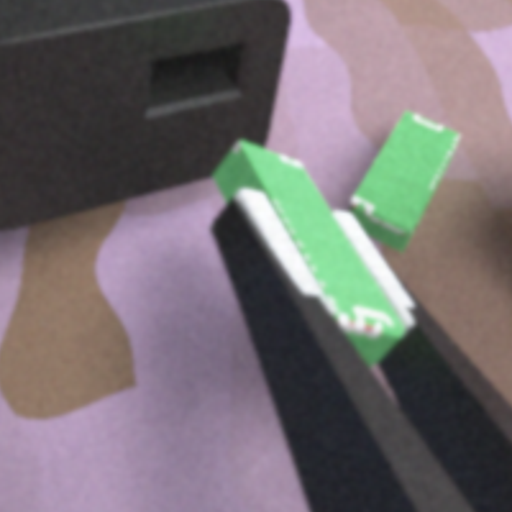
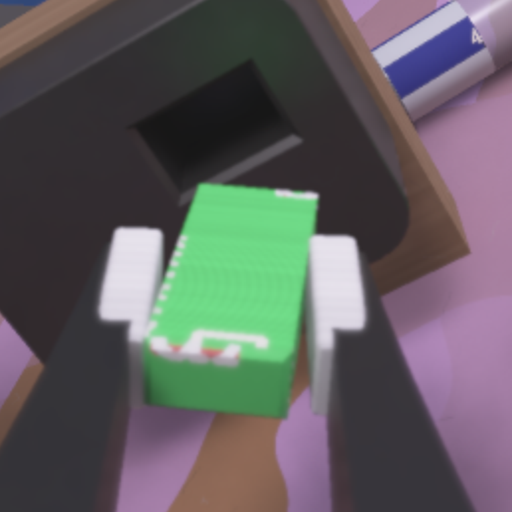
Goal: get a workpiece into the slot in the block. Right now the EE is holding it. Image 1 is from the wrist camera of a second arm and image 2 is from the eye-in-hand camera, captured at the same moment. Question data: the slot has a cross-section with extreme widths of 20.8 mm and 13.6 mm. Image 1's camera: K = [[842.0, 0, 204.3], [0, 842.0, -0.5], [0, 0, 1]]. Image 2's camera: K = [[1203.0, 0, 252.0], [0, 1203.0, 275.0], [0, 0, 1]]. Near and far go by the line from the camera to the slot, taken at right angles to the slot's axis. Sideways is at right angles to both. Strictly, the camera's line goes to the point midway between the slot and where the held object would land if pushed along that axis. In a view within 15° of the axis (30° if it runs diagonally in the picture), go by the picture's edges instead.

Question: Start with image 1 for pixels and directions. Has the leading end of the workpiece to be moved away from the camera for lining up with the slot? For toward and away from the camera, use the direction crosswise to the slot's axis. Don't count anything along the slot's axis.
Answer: no
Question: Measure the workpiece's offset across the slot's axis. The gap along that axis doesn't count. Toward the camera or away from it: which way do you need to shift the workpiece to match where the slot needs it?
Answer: Toward
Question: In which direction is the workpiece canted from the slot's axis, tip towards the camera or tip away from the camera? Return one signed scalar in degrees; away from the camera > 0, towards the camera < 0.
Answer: 6.8
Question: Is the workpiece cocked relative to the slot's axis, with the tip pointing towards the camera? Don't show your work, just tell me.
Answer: no
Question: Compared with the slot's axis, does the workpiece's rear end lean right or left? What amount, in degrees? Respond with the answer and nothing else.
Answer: left, 1.3 deg
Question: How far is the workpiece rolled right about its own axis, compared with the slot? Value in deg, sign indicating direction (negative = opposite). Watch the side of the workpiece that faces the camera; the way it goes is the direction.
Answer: 32.8
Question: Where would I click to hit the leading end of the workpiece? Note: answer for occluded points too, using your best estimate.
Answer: (254, 165)
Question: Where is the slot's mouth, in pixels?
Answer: (197, 79)
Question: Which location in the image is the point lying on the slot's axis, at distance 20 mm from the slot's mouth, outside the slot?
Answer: (237, 145)
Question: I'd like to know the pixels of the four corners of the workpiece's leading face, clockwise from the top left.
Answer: (238, 142), (291, 161), (270, 187), (217, 170)
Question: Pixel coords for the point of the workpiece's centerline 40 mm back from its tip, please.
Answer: (347, 329)
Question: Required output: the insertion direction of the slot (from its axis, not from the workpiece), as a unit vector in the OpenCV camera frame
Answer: [-0.39, -0.57, 0.72]
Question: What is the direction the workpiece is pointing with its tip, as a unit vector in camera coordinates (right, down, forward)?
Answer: [-0.33, -0.51, 0.80]
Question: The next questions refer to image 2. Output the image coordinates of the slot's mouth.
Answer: (214, 134)
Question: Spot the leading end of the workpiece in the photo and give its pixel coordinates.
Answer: (257, 216)
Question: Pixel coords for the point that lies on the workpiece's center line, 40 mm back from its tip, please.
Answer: (219, 367)
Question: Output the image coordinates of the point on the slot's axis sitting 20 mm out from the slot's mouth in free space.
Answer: (210, 193)
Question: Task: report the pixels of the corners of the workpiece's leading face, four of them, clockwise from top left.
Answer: (207, 188), (310, 197), (306, 243), (206, 234)
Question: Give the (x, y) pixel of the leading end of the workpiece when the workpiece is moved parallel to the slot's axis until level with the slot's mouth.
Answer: (257, 152)
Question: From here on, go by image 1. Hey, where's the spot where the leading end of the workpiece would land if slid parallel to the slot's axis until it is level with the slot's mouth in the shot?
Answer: (213, 96)
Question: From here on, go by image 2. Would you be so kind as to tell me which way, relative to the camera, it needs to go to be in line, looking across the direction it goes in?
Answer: Toward the camera
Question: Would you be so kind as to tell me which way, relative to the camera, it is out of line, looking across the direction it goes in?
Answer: Away from the camera
